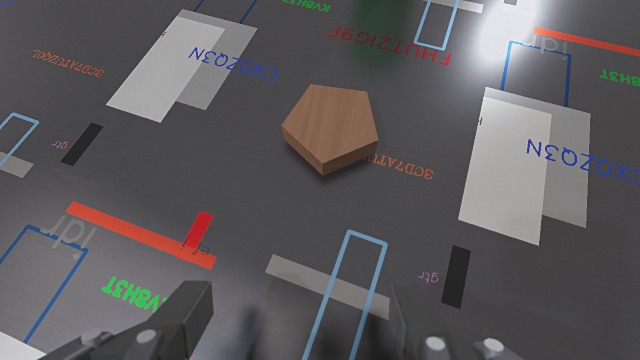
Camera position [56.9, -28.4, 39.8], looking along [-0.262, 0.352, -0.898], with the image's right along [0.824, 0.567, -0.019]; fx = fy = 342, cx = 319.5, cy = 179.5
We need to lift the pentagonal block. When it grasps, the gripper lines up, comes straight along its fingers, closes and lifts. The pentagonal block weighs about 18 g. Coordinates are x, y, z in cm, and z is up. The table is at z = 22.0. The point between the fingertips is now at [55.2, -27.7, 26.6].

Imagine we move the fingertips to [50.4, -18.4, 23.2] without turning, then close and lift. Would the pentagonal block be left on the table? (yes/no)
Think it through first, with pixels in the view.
Open fingertips: [276, 120] and [386, 121]
Their height above the table: 1.2 cm
Way in: clear.
The fingers overlap it by 0.9 cm from their tips.
Width at the pads: 5.4 cm
Once gripped, the pads press on it about 5° from head-on.
Weight: about 18 g
Center of mass: [331, 126]
The pads can hold that.
Answer: no

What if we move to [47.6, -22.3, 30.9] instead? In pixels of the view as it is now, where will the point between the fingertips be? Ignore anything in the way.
[209, 34]
